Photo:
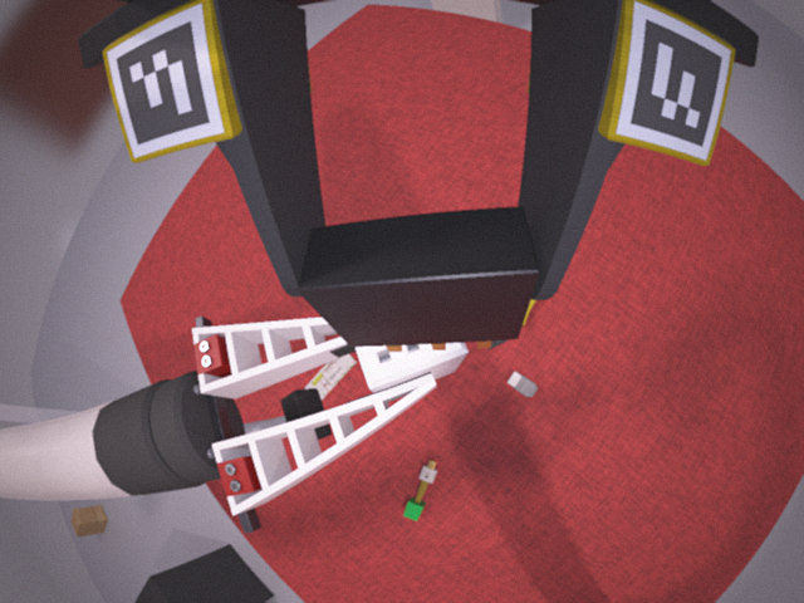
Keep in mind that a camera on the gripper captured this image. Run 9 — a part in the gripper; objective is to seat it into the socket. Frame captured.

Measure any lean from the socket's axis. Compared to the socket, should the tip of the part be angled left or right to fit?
Left.
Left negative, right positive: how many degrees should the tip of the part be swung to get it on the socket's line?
-9°
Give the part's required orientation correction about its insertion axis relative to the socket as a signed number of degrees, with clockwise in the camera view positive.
-21°
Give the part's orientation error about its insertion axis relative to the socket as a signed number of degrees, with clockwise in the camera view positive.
21°
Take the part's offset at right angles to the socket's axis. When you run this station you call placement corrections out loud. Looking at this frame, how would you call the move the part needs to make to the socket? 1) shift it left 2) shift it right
1
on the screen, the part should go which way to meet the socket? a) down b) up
b
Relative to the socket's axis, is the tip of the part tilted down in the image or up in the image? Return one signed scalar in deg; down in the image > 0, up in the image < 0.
6
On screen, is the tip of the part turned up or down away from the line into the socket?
down
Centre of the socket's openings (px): (412, 344)
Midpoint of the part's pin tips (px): (439, 344)
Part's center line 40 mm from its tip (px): (416, 260)
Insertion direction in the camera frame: [0.04, 0.37, 0.93]
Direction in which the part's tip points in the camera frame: [0.20, 0.46, 0.87]
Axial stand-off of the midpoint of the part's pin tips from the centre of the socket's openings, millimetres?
Hard to tell when looking along the axis: roughly 36 to 51 mm. A look from the side would help.
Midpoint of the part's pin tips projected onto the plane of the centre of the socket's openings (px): (432, 369)
